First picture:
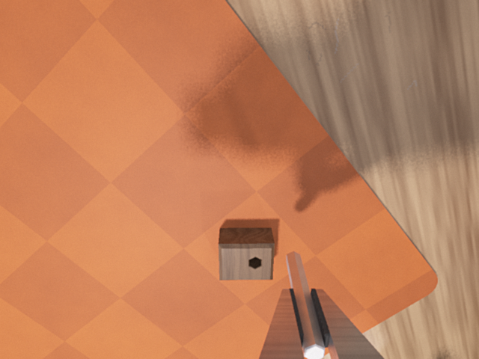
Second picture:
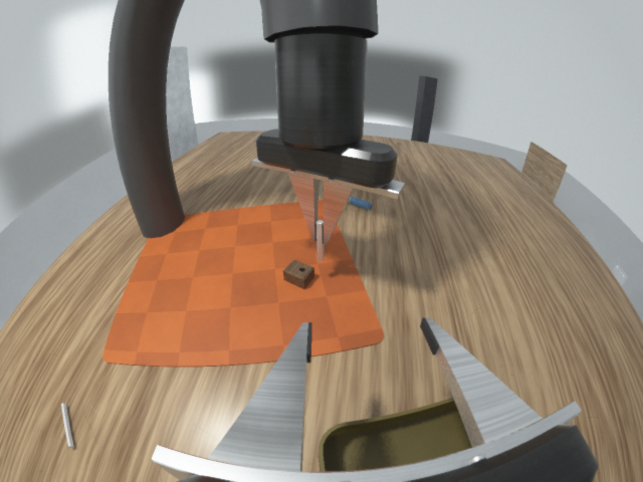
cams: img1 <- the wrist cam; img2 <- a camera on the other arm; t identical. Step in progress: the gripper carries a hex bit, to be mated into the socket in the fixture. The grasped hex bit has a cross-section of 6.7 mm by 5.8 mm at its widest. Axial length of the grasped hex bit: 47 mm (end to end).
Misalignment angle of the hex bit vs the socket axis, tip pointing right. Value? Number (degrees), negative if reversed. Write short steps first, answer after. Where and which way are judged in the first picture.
Tip at (293, 257)
30 mm back along its center line: (304, 310)
If it were straight, that would be at (308, 310)
The difference has a component of 3.3 px left
At about 2.97 px/mm, that's 3.3 / 2.97 = 1.1 mm
Its tail end leans asin(1.1 / 30) = 2° that way, so its tip points right
So: 2
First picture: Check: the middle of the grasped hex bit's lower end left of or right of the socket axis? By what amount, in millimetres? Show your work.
Tip at (293, 257), socket at (255, 263)
Gap along the axis ≈ 11.4 mm
Pushed straight in, it lands at (288, 242)
Its miss has a component of 36.6 px right
Scale that way ≈ 2.14 px/mm
Offset = 36.6 / 2.14 = 17.1 mm
So: Right, 17.1 mm
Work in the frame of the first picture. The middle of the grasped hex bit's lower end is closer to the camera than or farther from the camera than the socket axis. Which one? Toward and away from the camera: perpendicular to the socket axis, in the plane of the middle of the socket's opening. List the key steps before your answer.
The first picture: tip at (293, 257), socket at (255, 263)
The second picture: tip at (320, 259), socket at (302, 269)
Let g be the gap along the axis, d the offset away from the first picture's camera, and s the offset to the right in the first picture
s ≈ 17.1 mm
In the first picture it looks -1.1 mm out along the axis: 0.6 g + 0.8 d - 0.07 s = -1.1
In the second picture it looks 8.7 mm out along the axis: 0.71 g - 0.65 d - 0.28 s = 8.7
Solving: g = 11.3 mm, d = -8.4 mm
So: Closer
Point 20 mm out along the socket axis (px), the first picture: (258, 292)
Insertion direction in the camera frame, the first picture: [-0.01, -0.37, 0.93]
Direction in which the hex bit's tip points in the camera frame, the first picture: [0.02, -0.37, 0.93]
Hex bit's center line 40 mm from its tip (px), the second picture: (319, 227)
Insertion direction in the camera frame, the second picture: [-0.01, 0.80, 0.61]
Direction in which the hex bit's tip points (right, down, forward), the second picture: [0.02, 0.81, 0.59]
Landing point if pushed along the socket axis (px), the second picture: (320, 267)
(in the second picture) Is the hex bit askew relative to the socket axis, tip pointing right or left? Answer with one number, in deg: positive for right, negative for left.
2
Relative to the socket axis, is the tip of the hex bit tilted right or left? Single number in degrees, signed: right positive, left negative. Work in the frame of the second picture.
2
